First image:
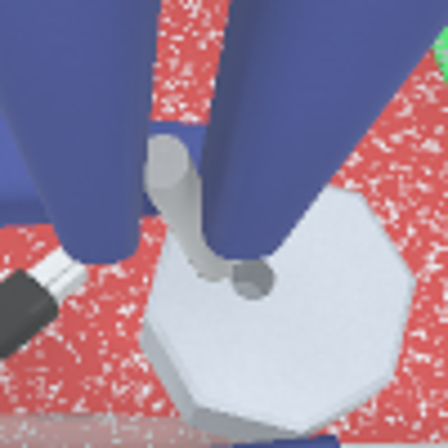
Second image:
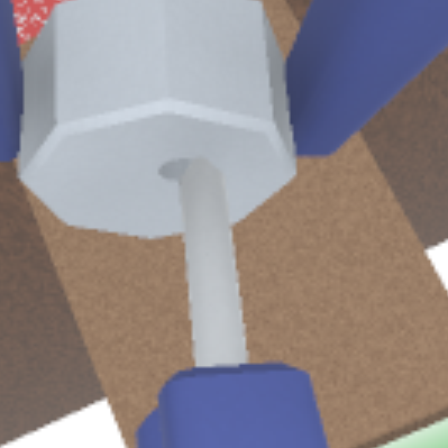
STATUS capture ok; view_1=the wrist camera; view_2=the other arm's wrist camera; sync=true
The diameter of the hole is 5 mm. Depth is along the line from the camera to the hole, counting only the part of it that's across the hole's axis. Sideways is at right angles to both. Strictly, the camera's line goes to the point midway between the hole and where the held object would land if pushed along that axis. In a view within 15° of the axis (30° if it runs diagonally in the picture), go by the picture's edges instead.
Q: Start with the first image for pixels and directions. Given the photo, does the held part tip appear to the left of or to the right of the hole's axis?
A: Left
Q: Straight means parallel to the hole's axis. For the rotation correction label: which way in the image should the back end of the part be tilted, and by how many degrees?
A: Right, 11°
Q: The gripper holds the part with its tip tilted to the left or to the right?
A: The tip is tilted to the right.
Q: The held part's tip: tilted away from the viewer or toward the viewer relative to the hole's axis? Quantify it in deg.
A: 7° away
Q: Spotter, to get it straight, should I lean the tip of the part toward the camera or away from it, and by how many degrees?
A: Toward the camera, 7°
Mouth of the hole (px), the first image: x=252, y=278
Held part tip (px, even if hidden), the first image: x=217, y=267
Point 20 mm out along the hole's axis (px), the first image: x=279, y=221
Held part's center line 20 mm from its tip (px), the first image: x=190, y=216
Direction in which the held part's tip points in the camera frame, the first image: [0.23, 0.11, 0.97]
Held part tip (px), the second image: x=200, y=161
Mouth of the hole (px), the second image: x=181, y=170
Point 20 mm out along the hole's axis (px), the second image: x=192, y=345
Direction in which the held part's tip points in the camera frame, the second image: [-0.01, -0.80, 0.60]
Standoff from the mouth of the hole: 1 mm
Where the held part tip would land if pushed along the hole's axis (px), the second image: x=199, y=151
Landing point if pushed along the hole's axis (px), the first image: x=216, y=270
